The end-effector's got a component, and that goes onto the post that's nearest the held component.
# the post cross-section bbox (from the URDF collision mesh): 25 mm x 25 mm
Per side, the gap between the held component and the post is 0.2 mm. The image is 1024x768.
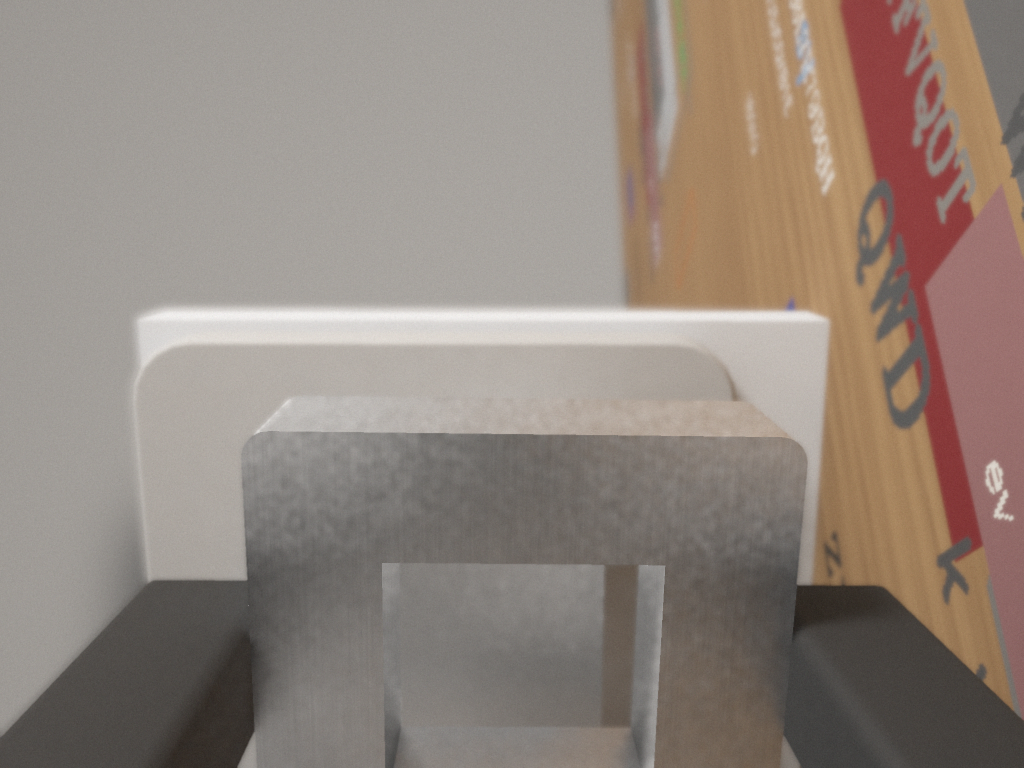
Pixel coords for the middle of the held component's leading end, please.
(518, 621)
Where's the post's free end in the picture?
(501, 645)
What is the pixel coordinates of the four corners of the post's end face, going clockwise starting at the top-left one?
(397, 549), (604, 550), (600, 738), (402, 736)
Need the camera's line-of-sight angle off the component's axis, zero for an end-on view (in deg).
27
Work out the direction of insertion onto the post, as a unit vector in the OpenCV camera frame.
[0.02, -0.19, 0.98]
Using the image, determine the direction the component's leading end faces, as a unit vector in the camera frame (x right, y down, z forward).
[-0.02, -0.22, 0.98]
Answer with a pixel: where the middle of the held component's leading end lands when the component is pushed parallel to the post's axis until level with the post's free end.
(519, 576)
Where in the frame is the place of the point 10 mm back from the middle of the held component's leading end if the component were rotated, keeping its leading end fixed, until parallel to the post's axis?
(517, 667)
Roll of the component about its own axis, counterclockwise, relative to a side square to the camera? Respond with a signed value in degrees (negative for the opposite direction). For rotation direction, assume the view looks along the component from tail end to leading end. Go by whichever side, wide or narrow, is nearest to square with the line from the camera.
-3
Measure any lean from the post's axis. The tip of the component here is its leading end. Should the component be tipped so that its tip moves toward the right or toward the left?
Its tip should move toward the right.
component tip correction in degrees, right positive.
2
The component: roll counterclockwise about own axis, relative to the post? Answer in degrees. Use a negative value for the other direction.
-1
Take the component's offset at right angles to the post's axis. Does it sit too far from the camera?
No.
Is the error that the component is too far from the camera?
No
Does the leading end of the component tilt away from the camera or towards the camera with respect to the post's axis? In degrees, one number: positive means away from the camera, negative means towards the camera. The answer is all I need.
-1
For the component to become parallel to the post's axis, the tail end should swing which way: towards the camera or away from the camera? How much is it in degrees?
1 deg towards
